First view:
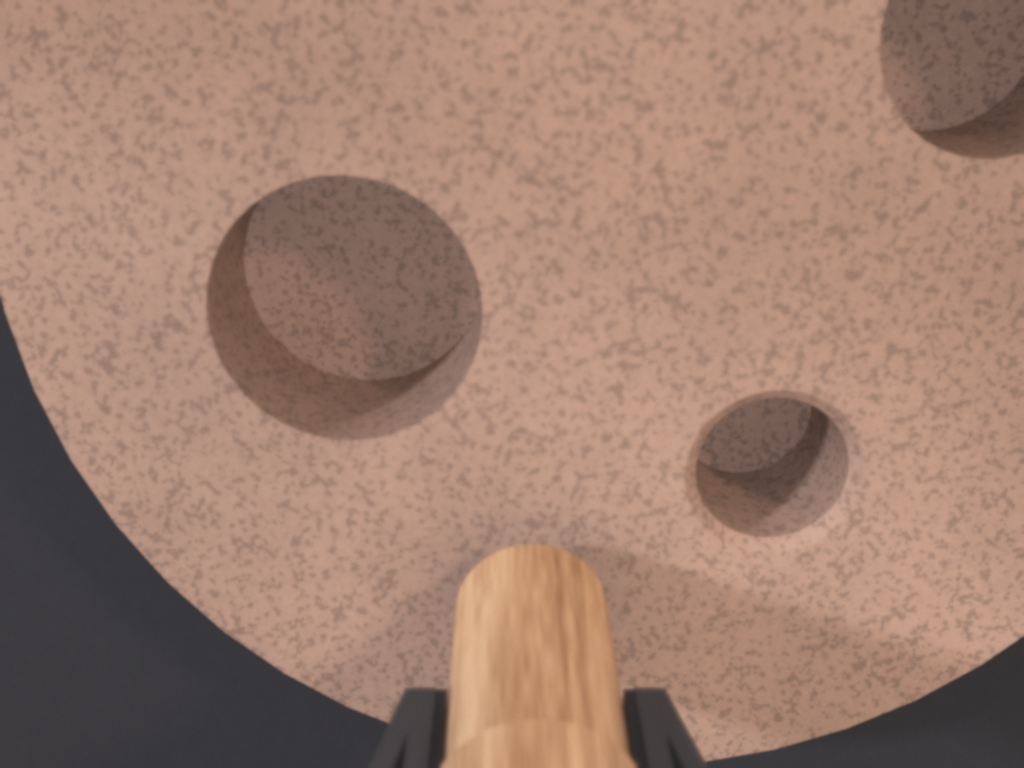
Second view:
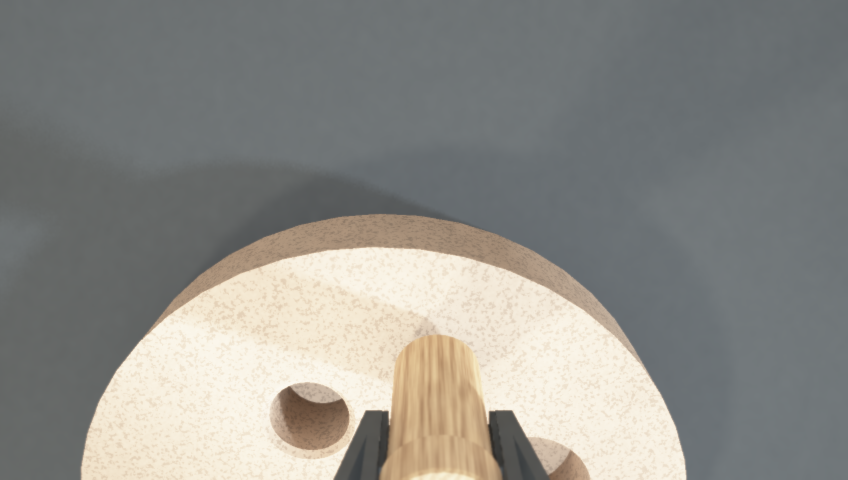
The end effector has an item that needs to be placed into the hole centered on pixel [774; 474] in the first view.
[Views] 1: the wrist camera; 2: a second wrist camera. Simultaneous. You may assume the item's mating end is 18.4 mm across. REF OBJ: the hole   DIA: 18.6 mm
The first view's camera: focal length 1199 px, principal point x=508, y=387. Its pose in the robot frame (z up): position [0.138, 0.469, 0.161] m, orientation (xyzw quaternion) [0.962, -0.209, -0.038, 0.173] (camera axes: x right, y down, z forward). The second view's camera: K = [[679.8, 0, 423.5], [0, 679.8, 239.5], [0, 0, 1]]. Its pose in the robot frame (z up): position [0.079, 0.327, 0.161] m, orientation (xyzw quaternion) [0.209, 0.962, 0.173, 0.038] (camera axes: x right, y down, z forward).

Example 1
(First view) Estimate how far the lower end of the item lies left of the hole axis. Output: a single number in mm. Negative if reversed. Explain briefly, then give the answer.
Tip at x=531, y=611, hole at x=774, y=474
Gap along the axis ≈ 5.2 mm
Pushed straight in, it lands at x=530, y=590
Its miss has a component of 264.1 px left
Scale that way ≈ 8.17 px/mm
Offset = 264.1 / 8.17 = 32.3 mm
Answer: +32.3
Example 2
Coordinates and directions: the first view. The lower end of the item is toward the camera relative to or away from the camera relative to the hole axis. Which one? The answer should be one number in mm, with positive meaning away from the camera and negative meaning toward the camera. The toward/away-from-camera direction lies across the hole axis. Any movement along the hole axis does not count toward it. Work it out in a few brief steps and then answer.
The first view: tip at x=531, y=611, hole at x=774, y=474
The second view: tip at x=436, y=372, hole at x=308, y=420
Let g be the gap along the axis, d the offset away from the first view's camera, and s the offset to the right in the first view
s ≈ -32.3 mm
In the first view it looks 2.7 mm out along the axis: 0.46 g + 0.86 d + 0.21 s = 2.7
In the second view it looks -15.7 mm out along the axis: 0.59 g - 0.7 d + 0.4 s = -15.7
Solving: g = 5.1 mm, d = 8.3 mm
Answer: +8.3
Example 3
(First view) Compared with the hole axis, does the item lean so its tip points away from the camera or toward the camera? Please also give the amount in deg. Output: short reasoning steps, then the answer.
Tip at x=531, y=611
20 mm back along its center line: x=534, y=711
If it were straight, that would be at x=534, y=711
The difference has a component of 0.0 px toward the camera
At about 8.07 px/mm, that's 0.0 / 8.07 = 0.0 mm
Its rear end leans asin(0.0 / 20) = 0° that way
Answer: 0°
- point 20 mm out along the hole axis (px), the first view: x=814, y=553
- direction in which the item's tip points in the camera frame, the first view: [0.00, -0.35, 0.94]
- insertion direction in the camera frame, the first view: [0.00, -0.35, 0.94]
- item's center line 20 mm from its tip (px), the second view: x=438, y=429
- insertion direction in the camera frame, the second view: [0.00, -0.35, 0.94]
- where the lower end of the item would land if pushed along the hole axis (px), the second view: x=436, y=360
